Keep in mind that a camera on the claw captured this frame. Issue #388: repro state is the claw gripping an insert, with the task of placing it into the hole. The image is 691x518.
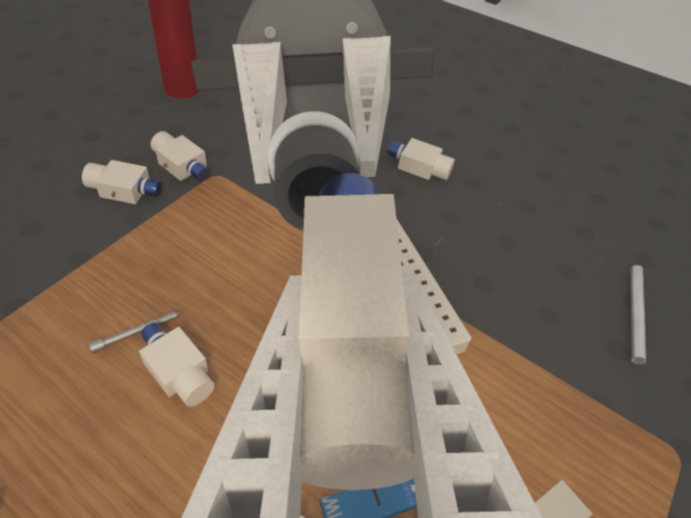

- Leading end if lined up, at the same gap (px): (320, 199)
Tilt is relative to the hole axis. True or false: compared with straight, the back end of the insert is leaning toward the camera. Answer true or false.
false
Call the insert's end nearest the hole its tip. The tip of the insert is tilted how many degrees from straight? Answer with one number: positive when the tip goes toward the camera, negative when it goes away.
+13°
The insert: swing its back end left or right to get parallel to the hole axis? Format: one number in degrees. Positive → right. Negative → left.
8
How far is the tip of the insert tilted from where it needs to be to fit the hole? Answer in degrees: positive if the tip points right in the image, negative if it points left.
+8°
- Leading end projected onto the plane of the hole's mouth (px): (348, 191)
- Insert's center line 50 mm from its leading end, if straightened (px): (383, 334)
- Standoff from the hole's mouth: 2 mm
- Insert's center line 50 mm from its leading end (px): (354, 376)
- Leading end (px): (348, 194)
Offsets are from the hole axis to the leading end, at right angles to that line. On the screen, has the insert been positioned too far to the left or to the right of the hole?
It has been positioned too far to the right.
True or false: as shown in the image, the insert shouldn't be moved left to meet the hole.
False
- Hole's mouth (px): (319, 195)
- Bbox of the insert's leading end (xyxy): [320, 173, 376, 214]
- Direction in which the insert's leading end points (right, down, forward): [-0.02, -0.77, 0.64]
